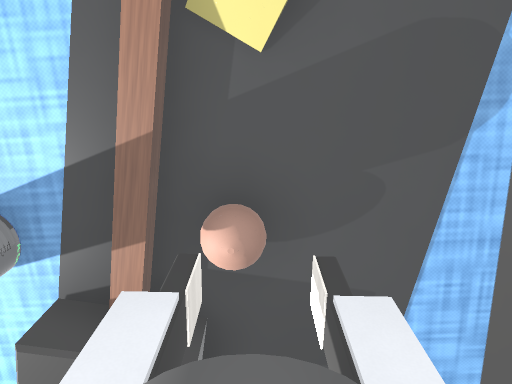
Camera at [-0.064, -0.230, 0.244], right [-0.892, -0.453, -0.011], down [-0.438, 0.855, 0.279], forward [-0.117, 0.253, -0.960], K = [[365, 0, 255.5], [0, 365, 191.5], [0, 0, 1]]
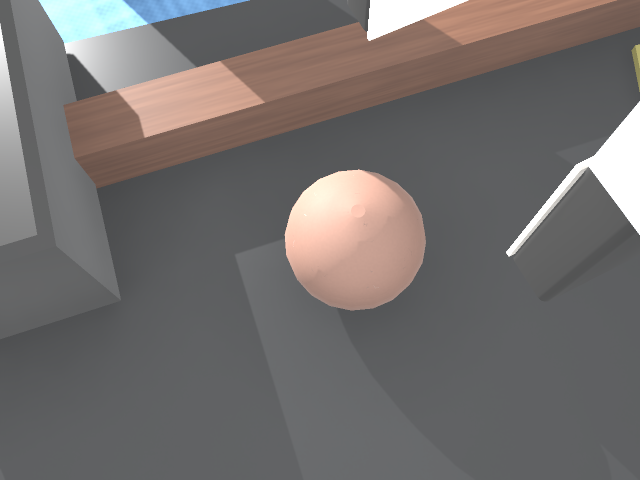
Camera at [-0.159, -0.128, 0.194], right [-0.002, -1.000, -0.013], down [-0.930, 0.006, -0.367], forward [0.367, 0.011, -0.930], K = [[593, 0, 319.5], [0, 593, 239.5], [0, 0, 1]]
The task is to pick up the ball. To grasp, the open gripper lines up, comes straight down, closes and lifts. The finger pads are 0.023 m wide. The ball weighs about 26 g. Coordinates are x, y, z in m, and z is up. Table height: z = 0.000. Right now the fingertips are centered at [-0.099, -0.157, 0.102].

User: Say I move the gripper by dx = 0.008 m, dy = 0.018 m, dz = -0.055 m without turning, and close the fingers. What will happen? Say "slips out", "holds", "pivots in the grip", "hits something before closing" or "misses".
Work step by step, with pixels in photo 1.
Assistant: Open fingertips: [189, 249] and [271, 251]
Their height above the table: 0.047 m
Way in: clear.
Between the pads: nothing. They close 0.004 m short of it.
Answer: misses

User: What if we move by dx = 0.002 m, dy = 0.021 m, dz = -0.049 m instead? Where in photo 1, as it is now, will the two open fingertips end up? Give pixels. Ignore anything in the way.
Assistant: [196, 262] and [279, 264]

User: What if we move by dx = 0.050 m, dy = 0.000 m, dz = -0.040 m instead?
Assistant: [127, 200] and [218, 202]

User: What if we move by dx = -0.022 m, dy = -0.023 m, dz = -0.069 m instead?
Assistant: [267, 204] and [345, 205]

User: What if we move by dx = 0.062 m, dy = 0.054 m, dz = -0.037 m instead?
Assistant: [68, 275] and [155, 277]
